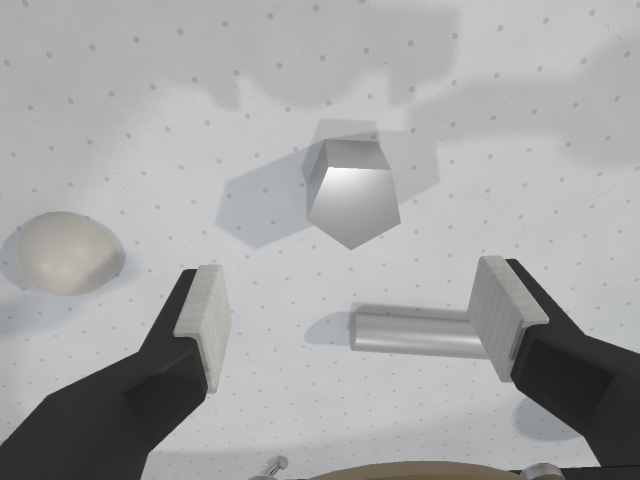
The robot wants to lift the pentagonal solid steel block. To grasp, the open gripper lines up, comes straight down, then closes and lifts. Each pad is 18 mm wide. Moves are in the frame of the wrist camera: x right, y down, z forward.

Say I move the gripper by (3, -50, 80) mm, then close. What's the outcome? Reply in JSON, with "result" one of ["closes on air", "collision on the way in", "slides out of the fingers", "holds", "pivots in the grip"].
{"result": "holds"}
